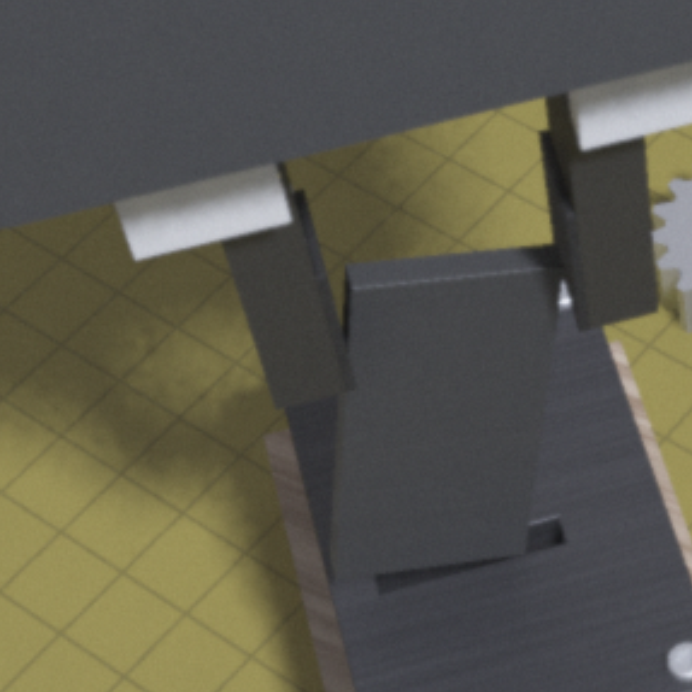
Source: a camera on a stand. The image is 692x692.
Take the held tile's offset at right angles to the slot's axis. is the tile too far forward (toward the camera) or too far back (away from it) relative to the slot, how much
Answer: too far forward, 1.5 mm
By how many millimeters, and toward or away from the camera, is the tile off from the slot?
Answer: 1.5 mm toward the camera.
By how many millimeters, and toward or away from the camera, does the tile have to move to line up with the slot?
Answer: 1.5 mm away from the camera.
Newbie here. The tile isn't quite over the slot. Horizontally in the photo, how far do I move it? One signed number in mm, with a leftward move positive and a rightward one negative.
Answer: -6.8 mm
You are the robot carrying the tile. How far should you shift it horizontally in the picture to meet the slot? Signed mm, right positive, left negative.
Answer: +6.8 mm
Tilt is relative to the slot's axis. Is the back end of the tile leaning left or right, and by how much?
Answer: Right, 12°
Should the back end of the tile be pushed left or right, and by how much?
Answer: Left, 12°
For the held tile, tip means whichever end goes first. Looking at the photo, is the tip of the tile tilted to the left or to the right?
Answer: To the left.
